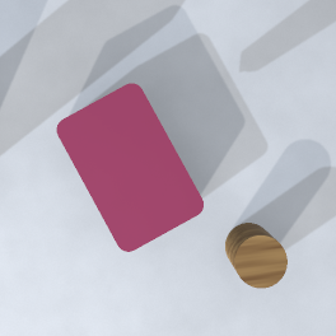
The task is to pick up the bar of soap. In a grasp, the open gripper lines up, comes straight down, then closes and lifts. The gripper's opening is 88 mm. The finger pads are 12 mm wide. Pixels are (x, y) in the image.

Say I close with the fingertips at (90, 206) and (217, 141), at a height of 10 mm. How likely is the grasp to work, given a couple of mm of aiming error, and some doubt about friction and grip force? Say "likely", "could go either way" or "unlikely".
likely
